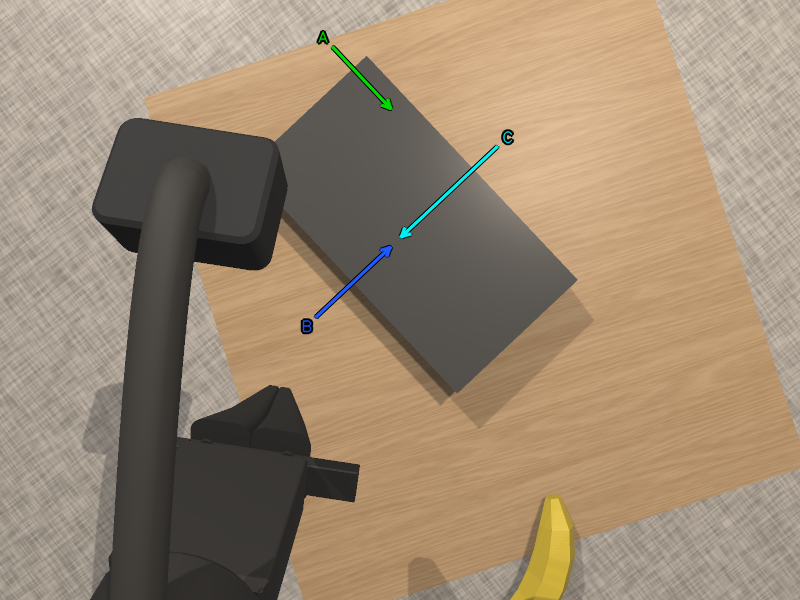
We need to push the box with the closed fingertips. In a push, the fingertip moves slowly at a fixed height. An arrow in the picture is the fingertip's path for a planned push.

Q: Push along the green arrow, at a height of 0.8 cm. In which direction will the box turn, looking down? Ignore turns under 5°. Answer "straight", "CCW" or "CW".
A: CW
